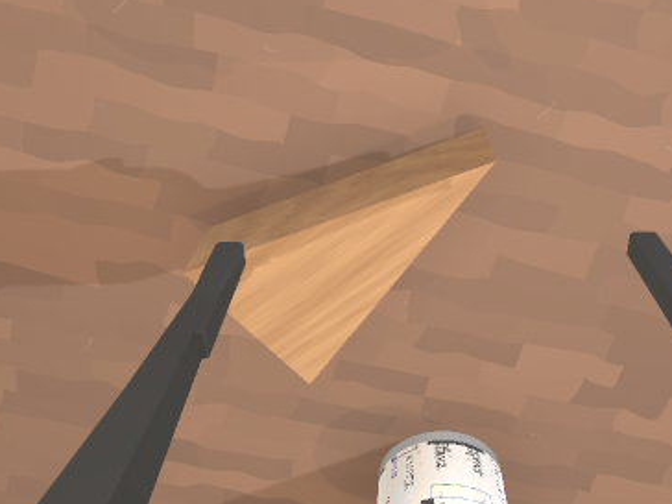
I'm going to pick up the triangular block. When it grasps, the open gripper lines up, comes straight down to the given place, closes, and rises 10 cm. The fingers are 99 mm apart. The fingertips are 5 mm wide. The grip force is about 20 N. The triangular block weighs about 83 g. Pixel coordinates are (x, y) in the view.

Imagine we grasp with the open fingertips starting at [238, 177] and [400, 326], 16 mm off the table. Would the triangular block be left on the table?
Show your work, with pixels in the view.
Way in: clear.
The fingers overlap it by 14 mm from their tips.
Width at the pads: 51 mm
Once gripped, the pads press on it about 15° from head-on.
Weight: about 83 g
Center of mass: [329, 254], 2 mm horizontally from the middle of where it's gripped
The pads can hold that.
Answer: No
